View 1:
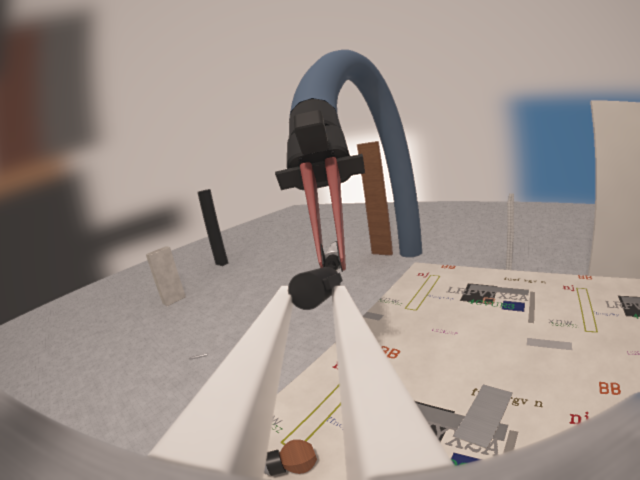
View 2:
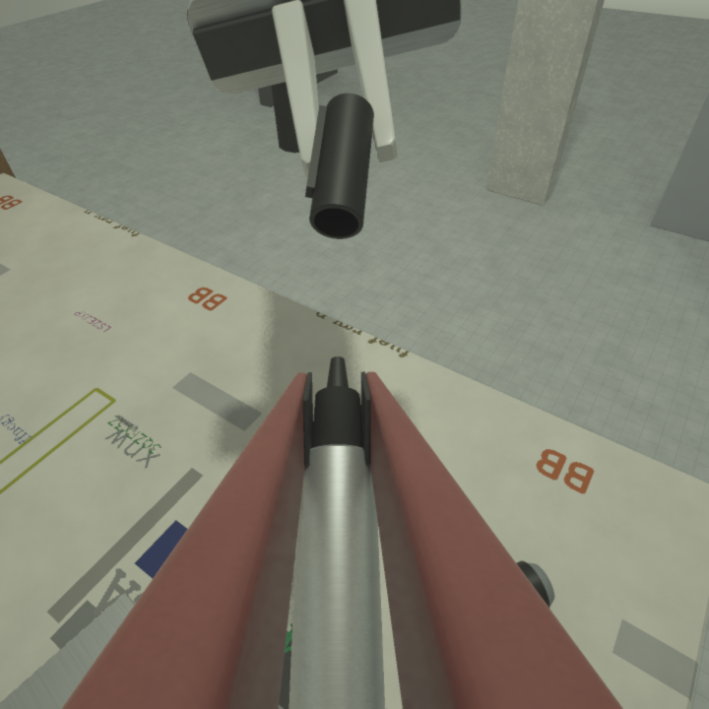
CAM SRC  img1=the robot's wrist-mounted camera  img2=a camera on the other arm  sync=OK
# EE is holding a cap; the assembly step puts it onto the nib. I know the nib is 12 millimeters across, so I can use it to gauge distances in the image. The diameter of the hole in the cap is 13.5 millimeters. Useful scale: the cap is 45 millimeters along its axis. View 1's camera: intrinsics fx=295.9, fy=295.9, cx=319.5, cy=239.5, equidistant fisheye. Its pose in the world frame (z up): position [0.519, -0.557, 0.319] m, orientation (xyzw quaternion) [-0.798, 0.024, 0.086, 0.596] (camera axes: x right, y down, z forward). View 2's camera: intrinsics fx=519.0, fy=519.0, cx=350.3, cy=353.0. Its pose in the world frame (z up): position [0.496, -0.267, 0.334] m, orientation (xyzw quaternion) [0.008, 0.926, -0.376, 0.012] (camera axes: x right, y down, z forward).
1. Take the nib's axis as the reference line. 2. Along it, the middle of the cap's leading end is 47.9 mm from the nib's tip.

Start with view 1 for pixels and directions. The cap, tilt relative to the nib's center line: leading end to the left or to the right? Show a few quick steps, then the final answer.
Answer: Leading end at (326, 281)
30 mm back along its center line: (314, 287)
If it were straight, that would be at (322, 294)
The difference has a component of 7.8 px to the left
At about 2.11 px/mm, that's 7.8 / 2.11 = 3.7 mm
Its back end leans asin(3.7 / 30) = 7° that way, so its leading end points to the right
Answer: right

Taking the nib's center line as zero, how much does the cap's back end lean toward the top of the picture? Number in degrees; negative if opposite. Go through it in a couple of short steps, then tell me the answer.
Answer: Leading end at (326, 281)
30 mm back along its center line: (314, 287)
If it were straight, that would be at (322, 294)
The difference has a component of 7.2 px toward the top of the picture
At about 2.04 px/mm, that's 7.2 / 2.04 = 3.5 mm
Its back end leans asin(3.5 / 30) = 7° that way, so its leading end points toward the bottom of the picture
Answer: 7

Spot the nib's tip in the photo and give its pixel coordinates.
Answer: (331, 266)

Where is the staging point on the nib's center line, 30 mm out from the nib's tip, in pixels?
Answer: (328, 275)

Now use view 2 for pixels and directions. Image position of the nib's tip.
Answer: (337, 360)

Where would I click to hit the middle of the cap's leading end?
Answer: (336, 223)

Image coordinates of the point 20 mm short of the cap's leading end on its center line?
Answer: (342, 171)

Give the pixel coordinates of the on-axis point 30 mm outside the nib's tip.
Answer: (337, 268)

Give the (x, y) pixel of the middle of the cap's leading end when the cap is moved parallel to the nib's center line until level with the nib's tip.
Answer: (335, 360)

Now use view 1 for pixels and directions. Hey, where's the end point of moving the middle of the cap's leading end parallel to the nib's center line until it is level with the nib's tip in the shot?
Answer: (331, 266)

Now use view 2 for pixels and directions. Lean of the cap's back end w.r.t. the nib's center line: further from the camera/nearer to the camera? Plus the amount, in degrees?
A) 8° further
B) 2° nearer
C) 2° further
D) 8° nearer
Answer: D

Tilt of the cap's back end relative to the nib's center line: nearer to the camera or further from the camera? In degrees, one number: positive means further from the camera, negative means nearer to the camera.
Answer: -8
